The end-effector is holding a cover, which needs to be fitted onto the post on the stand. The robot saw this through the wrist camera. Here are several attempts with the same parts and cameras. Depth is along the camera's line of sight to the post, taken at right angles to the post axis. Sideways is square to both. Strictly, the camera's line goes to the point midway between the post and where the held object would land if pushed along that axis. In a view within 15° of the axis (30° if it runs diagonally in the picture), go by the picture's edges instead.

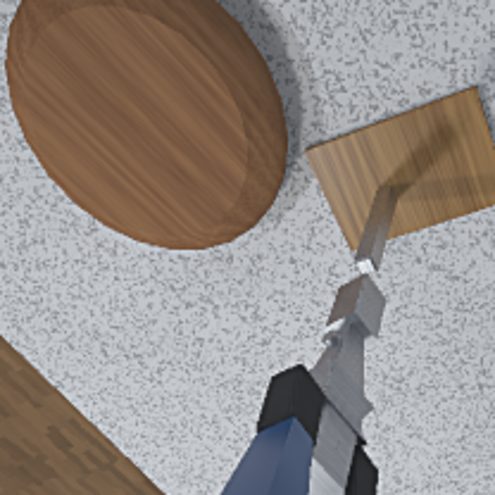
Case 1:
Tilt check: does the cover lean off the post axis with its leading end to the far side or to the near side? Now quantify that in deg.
0.0°
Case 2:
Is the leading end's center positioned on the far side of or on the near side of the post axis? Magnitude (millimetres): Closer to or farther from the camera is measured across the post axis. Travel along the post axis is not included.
4.7 mm to the near side
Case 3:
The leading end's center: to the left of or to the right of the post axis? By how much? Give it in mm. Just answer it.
1.4 mm right
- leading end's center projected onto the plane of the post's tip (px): x=373, y=256

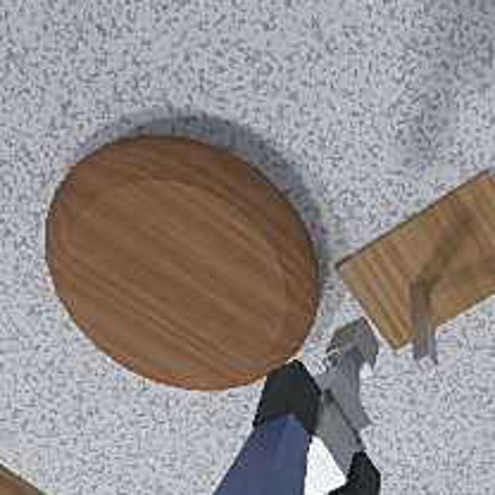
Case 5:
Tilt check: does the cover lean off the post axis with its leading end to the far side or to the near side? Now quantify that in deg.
6.8° to the far side
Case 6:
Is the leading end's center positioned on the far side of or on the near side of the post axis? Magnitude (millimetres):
12.3 mm to the near side
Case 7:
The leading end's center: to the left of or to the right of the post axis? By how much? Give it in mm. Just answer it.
22.6 mm left
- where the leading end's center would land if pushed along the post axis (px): x=358, y=329

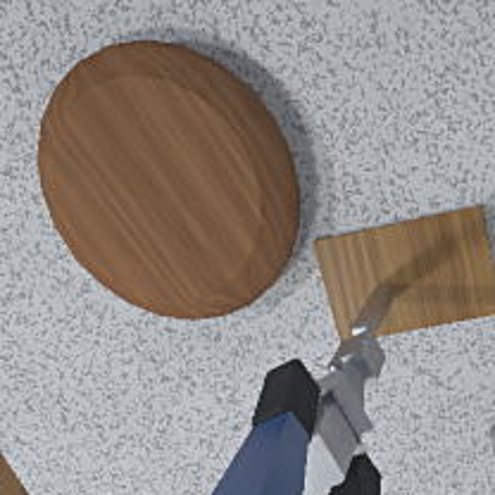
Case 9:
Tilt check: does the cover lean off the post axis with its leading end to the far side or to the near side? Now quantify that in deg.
1.0° to the far side
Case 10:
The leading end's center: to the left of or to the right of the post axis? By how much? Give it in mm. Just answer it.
3.3 mm right
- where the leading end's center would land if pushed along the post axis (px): x=369, y=338

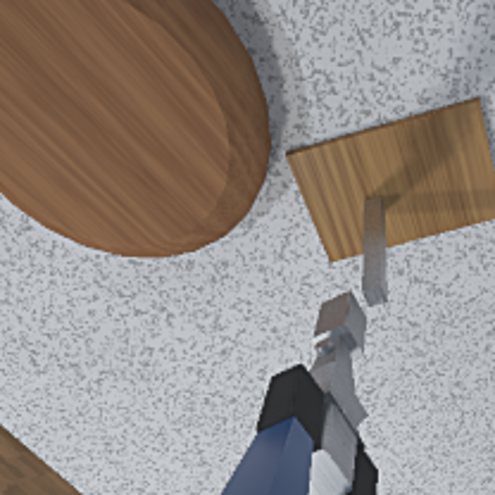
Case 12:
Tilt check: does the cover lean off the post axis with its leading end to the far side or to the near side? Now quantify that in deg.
8.6° to the far side
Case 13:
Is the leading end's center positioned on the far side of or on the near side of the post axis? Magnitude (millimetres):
3.7 mm to the far side
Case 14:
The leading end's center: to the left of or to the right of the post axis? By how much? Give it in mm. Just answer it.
9.6 mm left
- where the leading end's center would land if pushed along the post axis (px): x=344, y=306

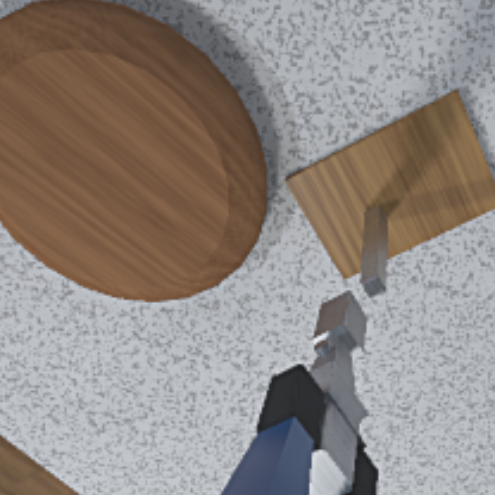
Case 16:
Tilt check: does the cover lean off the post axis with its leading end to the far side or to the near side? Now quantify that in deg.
2.4° to the far side
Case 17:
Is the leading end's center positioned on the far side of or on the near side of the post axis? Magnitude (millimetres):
5.9 mm to the far side
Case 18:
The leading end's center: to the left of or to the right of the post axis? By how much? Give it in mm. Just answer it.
8.7 mm left
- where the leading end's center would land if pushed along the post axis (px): x=345, y=301

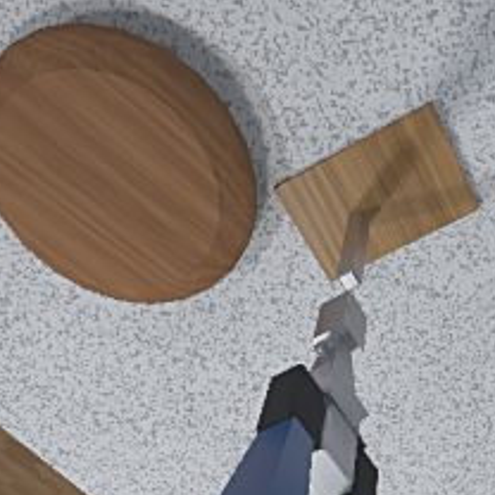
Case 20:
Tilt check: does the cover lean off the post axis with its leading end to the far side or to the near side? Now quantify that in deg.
0.0°
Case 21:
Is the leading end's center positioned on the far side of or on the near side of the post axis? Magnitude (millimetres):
0.0 mm
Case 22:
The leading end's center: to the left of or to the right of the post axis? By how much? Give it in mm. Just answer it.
0.0 mm
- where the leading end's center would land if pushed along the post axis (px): x=349, y=281

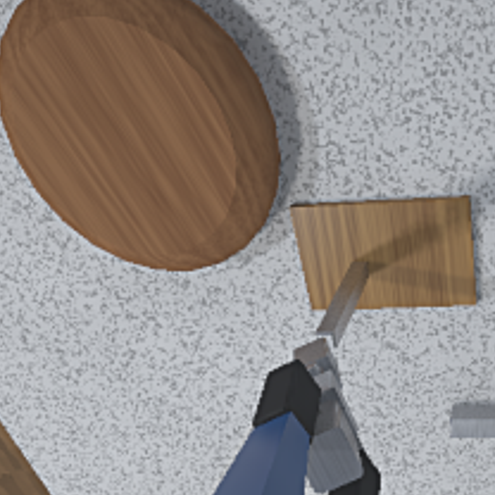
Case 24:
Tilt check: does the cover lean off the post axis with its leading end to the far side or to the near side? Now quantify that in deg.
20.4° to the far side
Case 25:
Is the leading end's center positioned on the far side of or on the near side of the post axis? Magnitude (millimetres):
1.2 mm to the near side
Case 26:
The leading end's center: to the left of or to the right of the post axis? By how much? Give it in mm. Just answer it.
0.6 mm left
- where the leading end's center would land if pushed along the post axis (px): x=325, y=337

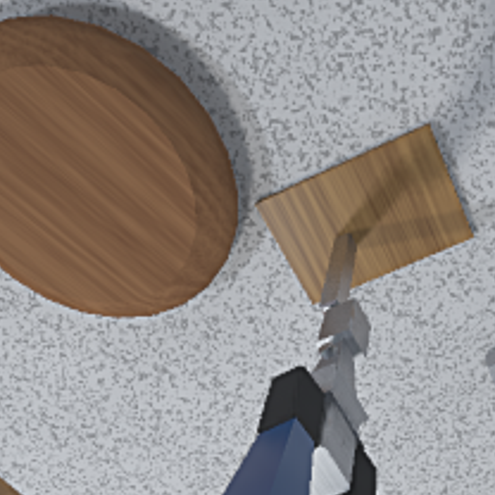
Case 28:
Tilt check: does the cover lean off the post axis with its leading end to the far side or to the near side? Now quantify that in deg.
1.9° to the far side
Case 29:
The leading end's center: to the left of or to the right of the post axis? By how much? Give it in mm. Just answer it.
5.3 mm right
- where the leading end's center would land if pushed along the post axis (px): x=349, y=315
